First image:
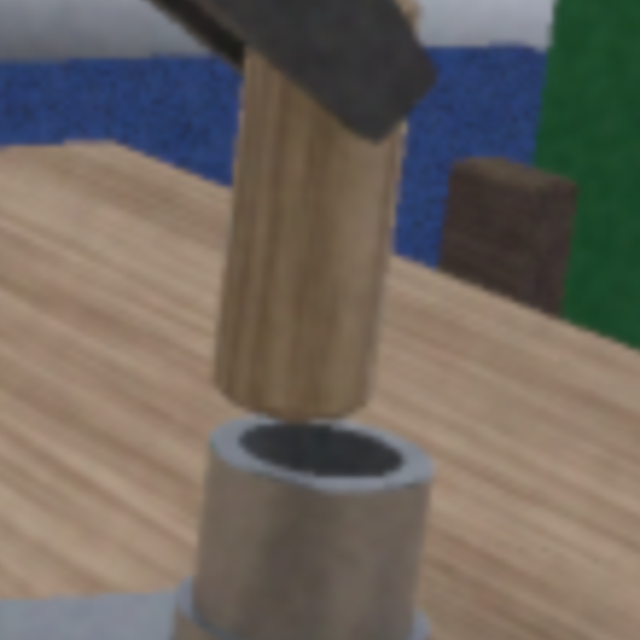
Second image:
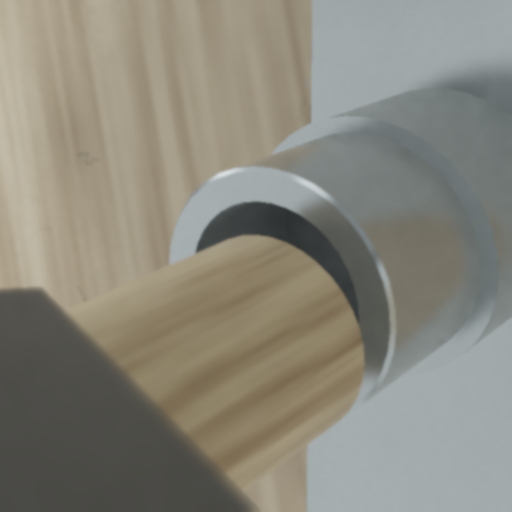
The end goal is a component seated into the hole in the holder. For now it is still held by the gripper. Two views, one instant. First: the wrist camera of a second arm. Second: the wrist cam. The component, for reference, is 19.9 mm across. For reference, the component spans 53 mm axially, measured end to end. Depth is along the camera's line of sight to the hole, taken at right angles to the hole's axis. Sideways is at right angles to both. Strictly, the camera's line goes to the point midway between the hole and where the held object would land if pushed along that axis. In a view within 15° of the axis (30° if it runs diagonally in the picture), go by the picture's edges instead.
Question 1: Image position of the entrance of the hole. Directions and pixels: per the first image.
[321, 449]
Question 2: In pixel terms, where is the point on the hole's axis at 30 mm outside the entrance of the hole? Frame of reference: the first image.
[349, 215]
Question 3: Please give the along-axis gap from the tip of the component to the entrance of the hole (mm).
6.3
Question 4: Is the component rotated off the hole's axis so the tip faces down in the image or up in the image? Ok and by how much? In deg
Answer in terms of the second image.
0°
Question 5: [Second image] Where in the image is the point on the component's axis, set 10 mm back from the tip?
[225, 359]
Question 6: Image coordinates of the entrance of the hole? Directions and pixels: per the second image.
[270, 294]
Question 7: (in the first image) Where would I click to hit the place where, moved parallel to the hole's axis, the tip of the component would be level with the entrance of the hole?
[283, 450]
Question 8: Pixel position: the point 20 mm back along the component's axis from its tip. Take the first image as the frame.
[307, 244]
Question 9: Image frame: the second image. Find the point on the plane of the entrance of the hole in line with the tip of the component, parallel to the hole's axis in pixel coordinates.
[313, 309]
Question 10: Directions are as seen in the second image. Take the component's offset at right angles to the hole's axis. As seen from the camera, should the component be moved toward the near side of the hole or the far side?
far
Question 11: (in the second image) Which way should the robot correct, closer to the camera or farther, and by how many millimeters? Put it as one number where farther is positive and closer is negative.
+3.8 mm
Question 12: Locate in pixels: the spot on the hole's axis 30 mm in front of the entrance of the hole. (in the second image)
[89, 389]
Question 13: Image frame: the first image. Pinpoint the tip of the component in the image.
[289, 401]
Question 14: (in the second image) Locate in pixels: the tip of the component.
[281, 327]
